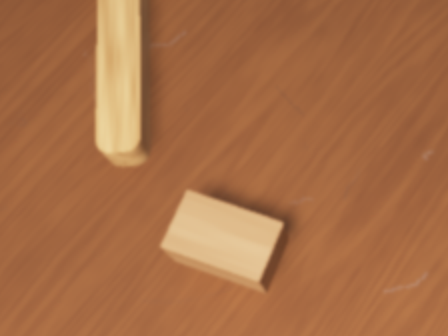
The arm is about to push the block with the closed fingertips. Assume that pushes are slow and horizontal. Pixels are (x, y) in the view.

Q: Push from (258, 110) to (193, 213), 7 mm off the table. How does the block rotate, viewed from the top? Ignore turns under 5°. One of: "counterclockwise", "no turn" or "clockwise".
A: counterclockwise
